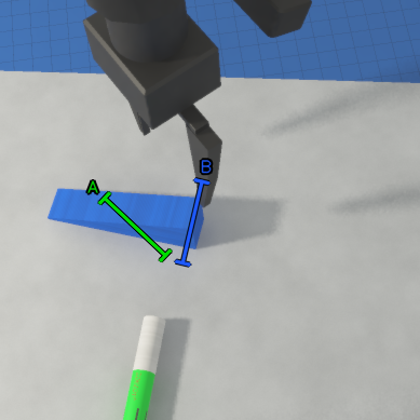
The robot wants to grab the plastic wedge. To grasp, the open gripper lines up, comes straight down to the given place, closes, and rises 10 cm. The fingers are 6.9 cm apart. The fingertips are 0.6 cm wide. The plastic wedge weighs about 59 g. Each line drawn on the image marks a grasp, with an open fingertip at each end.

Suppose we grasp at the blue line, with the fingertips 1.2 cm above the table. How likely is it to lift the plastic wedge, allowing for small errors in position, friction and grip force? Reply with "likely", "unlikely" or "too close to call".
likely
